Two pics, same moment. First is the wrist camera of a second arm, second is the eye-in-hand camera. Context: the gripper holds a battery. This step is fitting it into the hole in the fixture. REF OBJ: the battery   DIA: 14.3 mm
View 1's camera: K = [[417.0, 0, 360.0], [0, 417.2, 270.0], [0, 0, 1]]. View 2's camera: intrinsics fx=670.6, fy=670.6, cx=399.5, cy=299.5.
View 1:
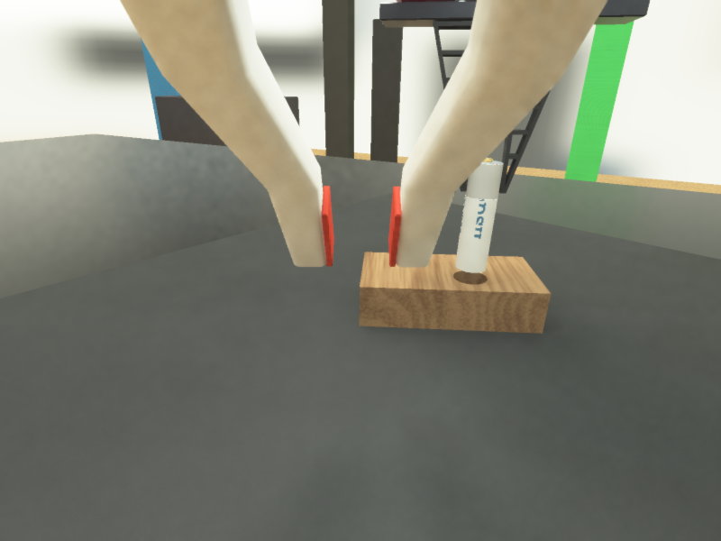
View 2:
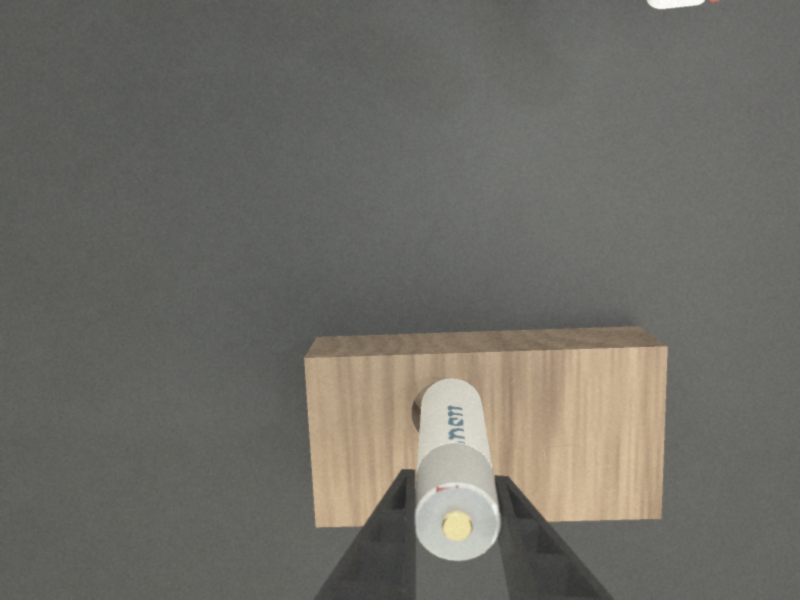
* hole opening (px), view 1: [470, 277]
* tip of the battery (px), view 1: [470, 268]
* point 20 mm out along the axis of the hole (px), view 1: [475, 239]
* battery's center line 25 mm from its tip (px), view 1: [478, 217]
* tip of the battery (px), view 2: [451, 406]
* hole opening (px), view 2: [444, 412]
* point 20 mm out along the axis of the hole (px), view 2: [448, 445]
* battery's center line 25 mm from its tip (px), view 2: [453, 454]
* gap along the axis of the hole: 6.7 mm
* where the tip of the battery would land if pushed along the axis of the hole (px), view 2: [450, 397]
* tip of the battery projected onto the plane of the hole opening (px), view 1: [468, 280]
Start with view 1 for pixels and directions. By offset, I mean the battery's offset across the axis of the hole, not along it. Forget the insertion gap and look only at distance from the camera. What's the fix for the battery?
Move it away from the camera.
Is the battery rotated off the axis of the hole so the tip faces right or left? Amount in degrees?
2° left
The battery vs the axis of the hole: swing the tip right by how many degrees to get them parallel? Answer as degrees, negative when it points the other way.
2
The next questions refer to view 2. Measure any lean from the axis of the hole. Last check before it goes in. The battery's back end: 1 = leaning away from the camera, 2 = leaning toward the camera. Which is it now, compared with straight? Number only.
1
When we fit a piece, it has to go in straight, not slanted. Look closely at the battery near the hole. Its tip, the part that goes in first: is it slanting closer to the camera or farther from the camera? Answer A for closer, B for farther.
A
